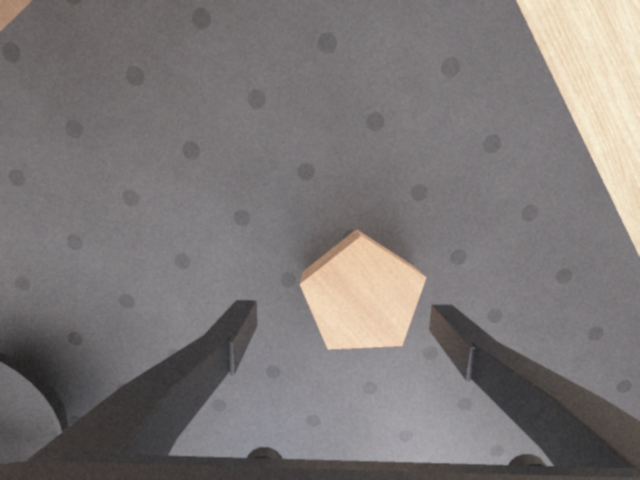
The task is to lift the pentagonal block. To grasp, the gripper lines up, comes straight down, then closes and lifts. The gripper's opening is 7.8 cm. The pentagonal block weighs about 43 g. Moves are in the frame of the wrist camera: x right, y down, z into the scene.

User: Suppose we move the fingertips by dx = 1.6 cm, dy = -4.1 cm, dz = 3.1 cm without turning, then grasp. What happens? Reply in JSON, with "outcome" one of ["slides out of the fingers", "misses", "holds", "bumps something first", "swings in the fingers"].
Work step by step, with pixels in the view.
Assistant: Open fingertips: (298, 226) and (436, 229)
Their height above the table: 1.3 cm
Way in: clear.
The fingers overlap it by 0.9 cm from their tips.
They meet a corner or a slope.
That's too steep for friction to hold.
Answer: {"outcome": "slides out of the fingers"}

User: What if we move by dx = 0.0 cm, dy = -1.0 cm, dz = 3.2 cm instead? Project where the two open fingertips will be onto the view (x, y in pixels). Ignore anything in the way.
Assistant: (270, 281) and (406, 284)

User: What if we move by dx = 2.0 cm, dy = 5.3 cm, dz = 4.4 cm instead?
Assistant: (306, 379) and (433, 382)

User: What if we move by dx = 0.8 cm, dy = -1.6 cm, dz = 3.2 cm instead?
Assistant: (284, 269) and (421, 272)

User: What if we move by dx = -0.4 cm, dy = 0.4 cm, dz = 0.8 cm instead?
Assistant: (252, 316) and (413, 320)

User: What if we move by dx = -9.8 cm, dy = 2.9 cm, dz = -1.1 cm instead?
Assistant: (11, 390) and (200, 395)

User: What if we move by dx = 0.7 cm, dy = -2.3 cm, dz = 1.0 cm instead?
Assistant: (277, 261) and (437, 264)

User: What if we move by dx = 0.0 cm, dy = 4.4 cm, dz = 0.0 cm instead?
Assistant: (257, 410) and (429, 414)
